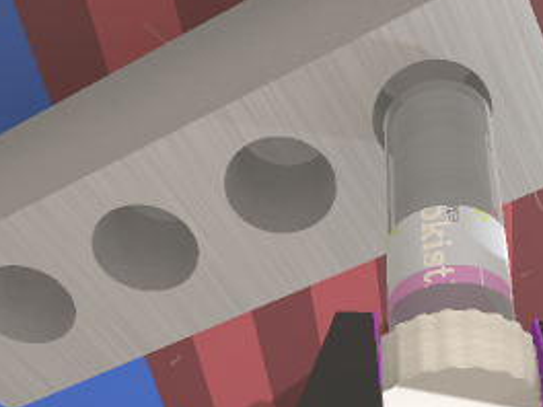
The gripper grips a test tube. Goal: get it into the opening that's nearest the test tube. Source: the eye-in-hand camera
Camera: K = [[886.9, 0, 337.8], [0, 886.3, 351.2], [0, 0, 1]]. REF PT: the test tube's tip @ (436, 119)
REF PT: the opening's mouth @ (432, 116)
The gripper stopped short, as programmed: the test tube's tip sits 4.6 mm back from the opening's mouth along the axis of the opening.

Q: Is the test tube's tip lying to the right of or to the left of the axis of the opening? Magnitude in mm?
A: 0.8 mm right
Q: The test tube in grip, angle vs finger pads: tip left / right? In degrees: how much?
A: 0 degrees
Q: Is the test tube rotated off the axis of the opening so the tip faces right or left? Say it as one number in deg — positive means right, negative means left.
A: 4
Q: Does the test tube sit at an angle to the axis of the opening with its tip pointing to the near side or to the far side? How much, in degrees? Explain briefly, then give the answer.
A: Tip at (436, 119)
50 mm back along its center line: (452, 334)
If it were straight, that would be at (465, 280)
The difference has a component of 56.7 px to the far side
At about 4.93 px/mm, that's 56.7 / 4.93 = 11.5 mm
Its rear end leans asin(11.5 / 50) = 13° that way, so its tip points to the near side
Answer: 13 degrees to the near side
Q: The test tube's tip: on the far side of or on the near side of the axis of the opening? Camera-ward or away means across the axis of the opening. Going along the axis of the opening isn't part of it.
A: Near side
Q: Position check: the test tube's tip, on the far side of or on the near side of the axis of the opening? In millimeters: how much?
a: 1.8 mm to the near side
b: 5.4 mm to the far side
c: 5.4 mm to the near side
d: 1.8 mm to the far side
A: a
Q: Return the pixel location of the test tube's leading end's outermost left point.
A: (389, 126)
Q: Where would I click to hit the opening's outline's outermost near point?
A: (422, 60)
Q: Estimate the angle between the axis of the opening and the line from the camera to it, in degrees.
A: 28
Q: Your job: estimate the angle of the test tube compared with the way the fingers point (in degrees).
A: 16
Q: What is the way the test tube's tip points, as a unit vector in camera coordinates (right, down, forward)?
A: [0.01, -0.83, 0.55]
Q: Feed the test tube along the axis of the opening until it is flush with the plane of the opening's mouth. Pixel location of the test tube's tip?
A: (434, 107)
